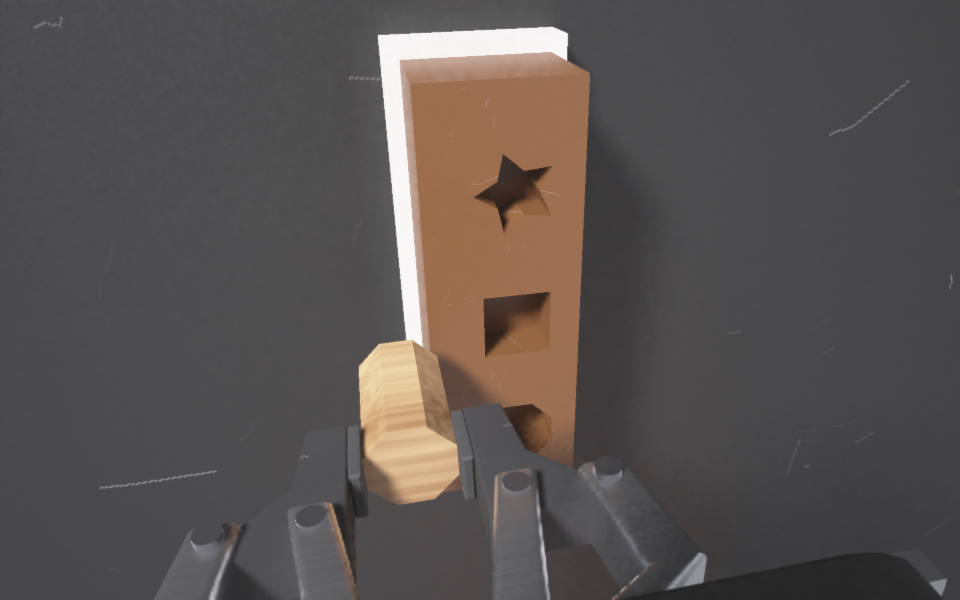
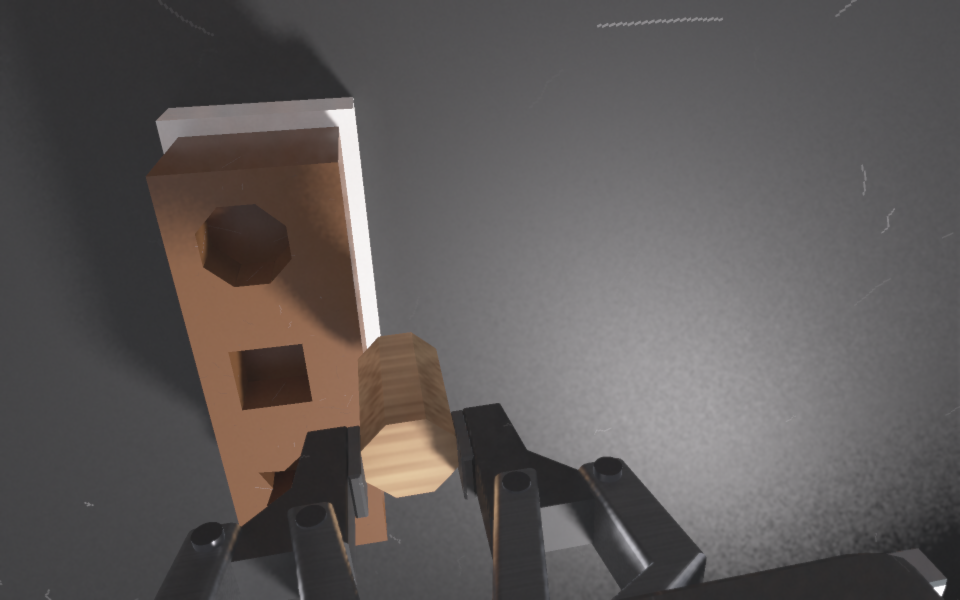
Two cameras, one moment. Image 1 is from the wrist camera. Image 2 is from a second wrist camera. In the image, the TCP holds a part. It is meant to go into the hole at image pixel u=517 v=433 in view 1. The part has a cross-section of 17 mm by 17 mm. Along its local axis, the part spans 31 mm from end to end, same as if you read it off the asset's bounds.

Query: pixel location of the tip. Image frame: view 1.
[399, 374]
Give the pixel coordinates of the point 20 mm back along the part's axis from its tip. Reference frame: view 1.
[407, 431]
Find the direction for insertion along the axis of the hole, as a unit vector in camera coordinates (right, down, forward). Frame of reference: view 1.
[-0.19, -0.46, 0.87]
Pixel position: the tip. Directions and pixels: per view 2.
[399, 367]
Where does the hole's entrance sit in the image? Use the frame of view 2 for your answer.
[244, 246]
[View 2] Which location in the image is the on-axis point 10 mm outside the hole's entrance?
[237, 267]
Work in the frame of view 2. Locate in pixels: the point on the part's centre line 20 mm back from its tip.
[406, 423]
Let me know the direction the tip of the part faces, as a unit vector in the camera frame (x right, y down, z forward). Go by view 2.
[-0.19, -0.46, 0.87]
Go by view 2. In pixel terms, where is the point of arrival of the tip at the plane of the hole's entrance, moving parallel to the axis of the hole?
[396, 347]
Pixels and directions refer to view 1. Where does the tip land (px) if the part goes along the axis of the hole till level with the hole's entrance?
[397, 354]
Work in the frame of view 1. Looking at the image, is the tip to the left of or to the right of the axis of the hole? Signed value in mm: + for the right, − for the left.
-23.6
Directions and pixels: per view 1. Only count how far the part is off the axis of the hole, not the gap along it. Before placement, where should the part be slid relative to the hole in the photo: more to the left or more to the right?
It should be slid more to the right.
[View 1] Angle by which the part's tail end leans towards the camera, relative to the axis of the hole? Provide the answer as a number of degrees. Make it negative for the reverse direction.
0
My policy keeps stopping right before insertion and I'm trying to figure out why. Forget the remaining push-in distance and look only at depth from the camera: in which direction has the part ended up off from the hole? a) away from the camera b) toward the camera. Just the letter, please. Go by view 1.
b
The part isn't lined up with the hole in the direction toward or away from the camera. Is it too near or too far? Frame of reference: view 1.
Too near
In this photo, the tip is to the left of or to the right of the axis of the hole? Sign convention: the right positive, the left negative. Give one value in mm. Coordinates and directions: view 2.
33.0
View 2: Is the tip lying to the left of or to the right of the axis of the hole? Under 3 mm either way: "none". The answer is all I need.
right
